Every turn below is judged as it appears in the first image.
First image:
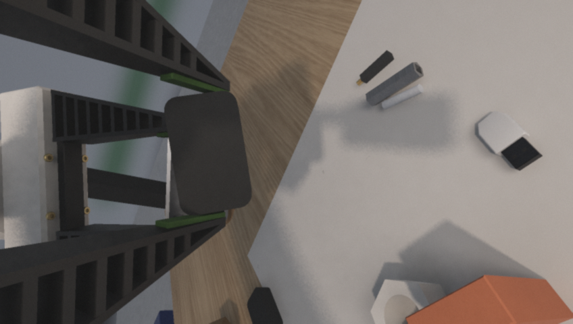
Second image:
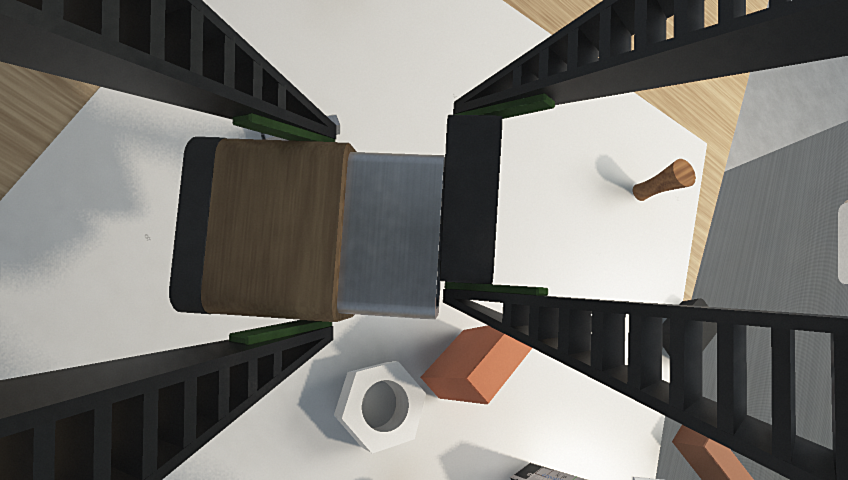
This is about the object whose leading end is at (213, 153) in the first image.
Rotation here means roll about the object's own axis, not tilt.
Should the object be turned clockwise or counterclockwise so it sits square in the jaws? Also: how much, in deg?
clockwise, 10.9°
